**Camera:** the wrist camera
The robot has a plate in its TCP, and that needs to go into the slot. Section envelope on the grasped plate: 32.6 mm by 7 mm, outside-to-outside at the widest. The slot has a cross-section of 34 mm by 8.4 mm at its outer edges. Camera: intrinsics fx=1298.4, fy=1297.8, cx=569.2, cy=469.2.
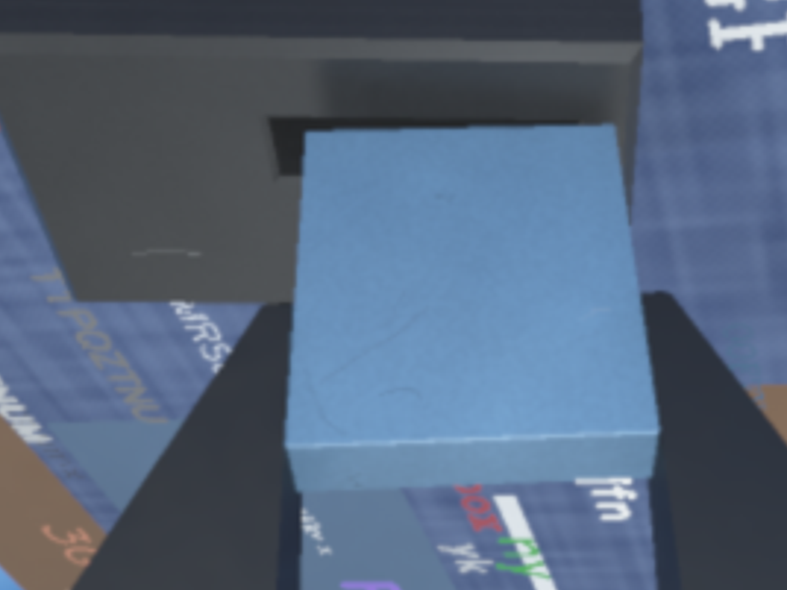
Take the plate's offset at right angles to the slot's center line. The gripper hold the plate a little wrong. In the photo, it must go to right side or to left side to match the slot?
Left side
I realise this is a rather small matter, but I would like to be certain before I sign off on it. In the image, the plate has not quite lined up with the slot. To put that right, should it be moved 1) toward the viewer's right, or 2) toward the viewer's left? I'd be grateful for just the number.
2
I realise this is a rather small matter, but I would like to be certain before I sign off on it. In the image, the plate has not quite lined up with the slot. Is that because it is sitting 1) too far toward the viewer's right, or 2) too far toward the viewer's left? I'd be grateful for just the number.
1
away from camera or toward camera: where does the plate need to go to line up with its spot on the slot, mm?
away from camera, 3.8 mm
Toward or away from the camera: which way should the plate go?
Away from the camera
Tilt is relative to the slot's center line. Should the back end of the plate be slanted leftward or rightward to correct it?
It should be slanted leftward.
